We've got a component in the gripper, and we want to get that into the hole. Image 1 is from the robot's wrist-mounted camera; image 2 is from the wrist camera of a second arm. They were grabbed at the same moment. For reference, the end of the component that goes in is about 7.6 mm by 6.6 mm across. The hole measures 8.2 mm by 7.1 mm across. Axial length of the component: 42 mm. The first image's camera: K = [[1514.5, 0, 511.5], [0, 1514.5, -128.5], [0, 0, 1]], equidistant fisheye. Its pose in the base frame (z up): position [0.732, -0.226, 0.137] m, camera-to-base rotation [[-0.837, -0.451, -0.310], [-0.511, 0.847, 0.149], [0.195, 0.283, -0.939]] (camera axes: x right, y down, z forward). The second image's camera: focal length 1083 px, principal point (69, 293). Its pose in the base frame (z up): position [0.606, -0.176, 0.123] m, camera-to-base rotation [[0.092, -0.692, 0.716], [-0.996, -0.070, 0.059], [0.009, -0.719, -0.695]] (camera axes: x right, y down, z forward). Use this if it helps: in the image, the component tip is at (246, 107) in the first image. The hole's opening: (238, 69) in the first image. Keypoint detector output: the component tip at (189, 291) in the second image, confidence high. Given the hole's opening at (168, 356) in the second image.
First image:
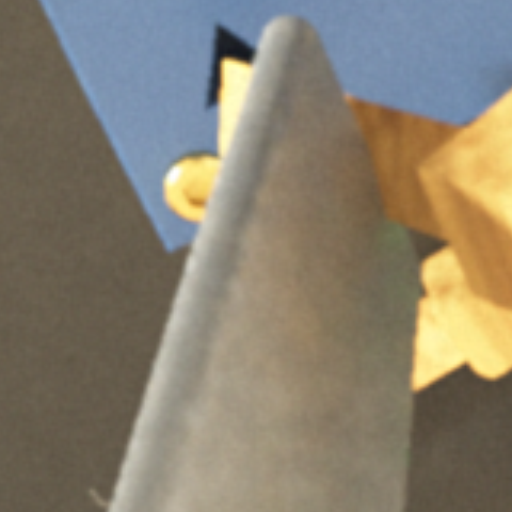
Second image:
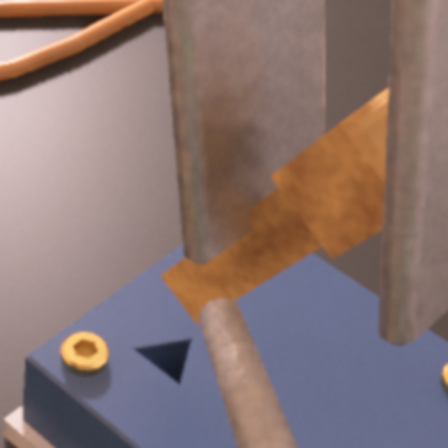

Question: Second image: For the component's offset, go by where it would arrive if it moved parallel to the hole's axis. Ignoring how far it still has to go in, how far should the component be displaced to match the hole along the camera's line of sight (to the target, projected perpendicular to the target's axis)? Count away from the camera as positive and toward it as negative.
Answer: -1.4 mm
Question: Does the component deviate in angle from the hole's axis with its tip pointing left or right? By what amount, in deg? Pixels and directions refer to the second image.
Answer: left, 23°
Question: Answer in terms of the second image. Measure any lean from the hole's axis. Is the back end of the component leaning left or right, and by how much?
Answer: Right, 23°
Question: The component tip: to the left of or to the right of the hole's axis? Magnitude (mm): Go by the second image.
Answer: right, 0.9 mm
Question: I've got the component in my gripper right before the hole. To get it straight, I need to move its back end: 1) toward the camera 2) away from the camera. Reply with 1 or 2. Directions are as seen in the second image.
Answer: 2
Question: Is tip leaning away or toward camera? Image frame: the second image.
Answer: away
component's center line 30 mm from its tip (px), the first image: (501, 187)
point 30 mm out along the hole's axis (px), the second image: (203, 187)
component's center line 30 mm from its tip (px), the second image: (331, 194)
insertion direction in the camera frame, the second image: [-0.06, 0.68, 0.73]
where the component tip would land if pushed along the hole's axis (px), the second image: (177, 350)
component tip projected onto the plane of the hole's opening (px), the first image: (231, 52)
